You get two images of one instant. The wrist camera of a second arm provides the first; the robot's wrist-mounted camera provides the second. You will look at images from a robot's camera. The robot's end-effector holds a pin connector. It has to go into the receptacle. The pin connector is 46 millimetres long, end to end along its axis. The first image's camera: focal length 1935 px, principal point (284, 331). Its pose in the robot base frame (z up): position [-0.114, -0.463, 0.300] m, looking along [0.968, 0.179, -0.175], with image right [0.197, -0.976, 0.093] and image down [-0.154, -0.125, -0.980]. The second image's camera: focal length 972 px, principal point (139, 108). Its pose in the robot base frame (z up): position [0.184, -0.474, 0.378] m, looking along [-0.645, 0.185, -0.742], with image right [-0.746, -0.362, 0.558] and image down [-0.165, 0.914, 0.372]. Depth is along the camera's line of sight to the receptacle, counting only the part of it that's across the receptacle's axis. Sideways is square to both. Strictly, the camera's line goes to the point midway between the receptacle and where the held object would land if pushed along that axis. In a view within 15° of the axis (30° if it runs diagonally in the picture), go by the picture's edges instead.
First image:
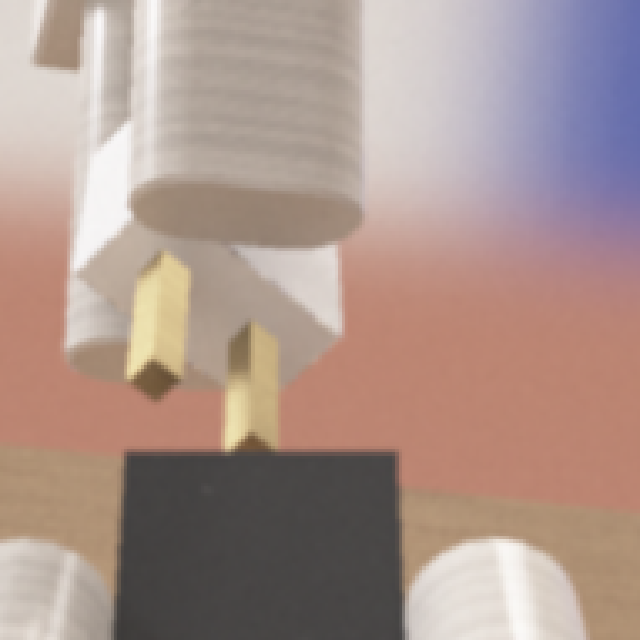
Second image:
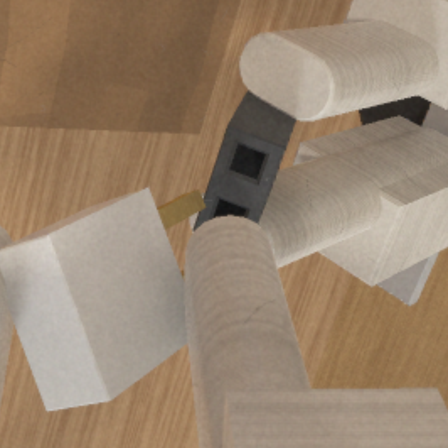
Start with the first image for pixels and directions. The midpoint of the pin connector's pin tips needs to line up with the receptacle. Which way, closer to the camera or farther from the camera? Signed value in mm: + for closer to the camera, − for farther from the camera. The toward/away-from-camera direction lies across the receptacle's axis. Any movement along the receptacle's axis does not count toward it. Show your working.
The first image: tip at (203, 417), receptacle at (261, 486)
The second image: tip at (206, 231), receptacle at (237, 190)
Let g be the gap along the axis, d the offset away from the first image's camera, and s the offset to the right in the first image
s ≈ -5.4 mm
In the first image it looks 6.3 mm out along the axis: 0.82 g - 0.58 d - 0.01 s = 6.3
In the second image it looks -2.0 mm across the axis (right is positive): -0.99 d - 0.13 s = -2.0
Solving: g = 9.5 mm, d = 2.7 mm
Answer: 2.7
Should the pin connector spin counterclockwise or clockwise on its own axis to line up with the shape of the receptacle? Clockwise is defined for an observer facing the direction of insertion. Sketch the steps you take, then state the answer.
Across its tip, its midline runs from (139, 368) to (265, 463)
Matched to the receptacle, that would run from (119, 417) to (288, 416)
So it's rolled about 43° counterclockwise
Answer: clockwise
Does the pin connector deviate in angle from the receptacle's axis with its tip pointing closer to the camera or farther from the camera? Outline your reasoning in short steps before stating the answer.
Tip at (203, 417)
30 mm back along its center line: (211, 258)
If it were straight, that would be at (211, 183)
The difference has a component of 63.4 px farther from the camera
At about 6.59 px/mm, that's 63.4 / 6.59 = 9.6 mm
Its rear end leans asin(9.6 / 30) = 19° that way, so its tip points closer to the camera
Answer: closer
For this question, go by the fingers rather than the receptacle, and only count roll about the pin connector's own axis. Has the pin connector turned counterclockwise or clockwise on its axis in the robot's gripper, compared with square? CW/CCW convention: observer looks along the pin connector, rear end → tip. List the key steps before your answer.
Across its tip, its midline runs from (139, 368) to (265, 463)
Square in the fingers, that would run from (121, 397) to (284, 437)
So it's rolled about 26° counterclockwise
Answer: counterclockwise
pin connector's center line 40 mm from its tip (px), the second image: (73, 309)
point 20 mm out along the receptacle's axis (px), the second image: (216, 235)
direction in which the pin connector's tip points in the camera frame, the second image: [0.56, -0.19, 0.81]
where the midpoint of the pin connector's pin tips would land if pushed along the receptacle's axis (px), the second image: (216, 210)
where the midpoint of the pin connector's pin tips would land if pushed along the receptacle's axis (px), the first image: (200, 502)
